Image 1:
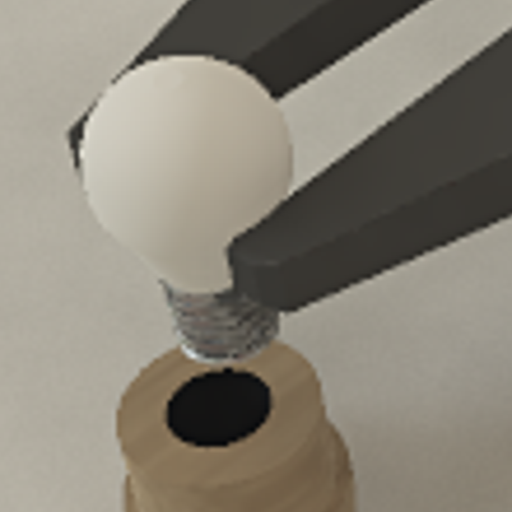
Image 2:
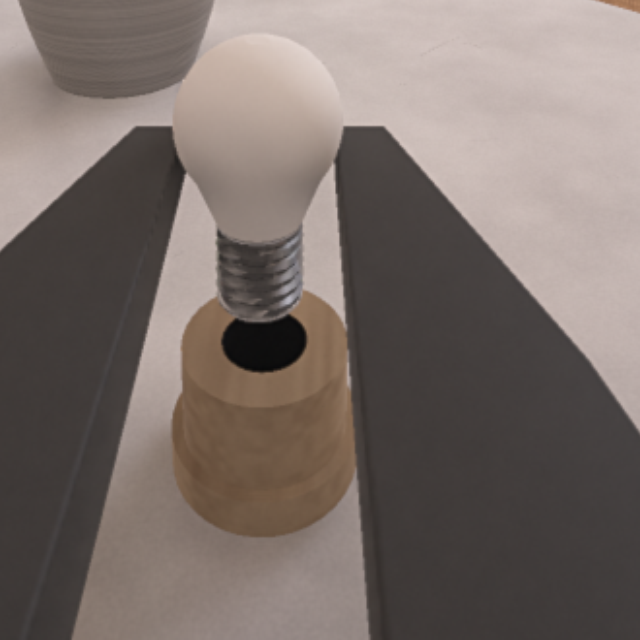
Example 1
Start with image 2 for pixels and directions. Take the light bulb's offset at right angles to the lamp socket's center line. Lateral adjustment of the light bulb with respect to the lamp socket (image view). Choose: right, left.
Right
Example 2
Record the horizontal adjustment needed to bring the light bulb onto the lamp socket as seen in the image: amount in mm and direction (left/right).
0.6 mm right
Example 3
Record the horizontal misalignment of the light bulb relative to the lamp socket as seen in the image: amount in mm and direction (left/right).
0.6 mm left
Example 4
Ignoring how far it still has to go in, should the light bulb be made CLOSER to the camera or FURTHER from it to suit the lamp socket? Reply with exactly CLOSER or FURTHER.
FURTHER
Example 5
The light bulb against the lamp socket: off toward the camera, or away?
toward the camera
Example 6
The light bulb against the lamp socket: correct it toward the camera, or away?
away
